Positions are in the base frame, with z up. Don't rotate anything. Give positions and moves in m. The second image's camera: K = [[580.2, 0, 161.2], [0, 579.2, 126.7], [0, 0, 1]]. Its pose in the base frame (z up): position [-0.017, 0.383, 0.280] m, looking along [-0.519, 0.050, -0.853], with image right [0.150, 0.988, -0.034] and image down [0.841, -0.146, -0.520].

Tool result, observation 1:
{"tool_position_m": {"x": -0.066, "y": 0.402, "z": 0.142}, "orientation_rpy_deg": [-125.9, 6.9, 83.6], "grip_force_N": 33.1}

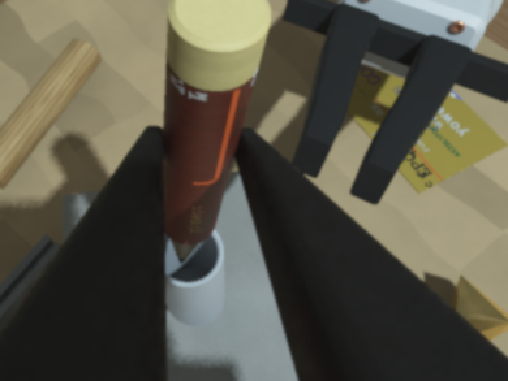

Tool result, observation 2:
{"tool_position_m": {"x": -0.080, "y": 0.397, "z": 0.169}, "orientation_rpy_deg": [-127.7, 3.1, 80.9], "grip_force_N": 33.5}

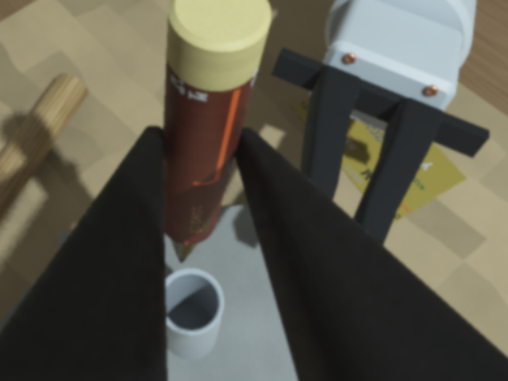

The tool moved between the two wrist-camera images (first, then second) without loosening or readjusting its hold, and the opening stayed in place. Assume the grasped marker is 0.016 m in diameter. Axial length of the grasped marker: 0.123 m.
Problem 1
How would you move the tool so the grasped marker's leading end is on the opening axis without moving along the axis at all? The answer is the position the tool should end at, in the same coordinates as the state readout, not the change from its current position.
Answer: {"x": -0.075, "y": 0.400, "z": 0.169}
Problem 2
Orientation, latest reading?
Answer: [-127.7, 3.1, 80.9]
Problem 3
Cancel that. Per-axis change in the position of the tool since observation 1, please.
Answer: {"x": -0.014, "y": -0.005, "z": 0.027}
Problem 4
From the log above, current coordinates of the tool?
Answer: {"x": -0.080, "y": 0.397, "z": 0.169}
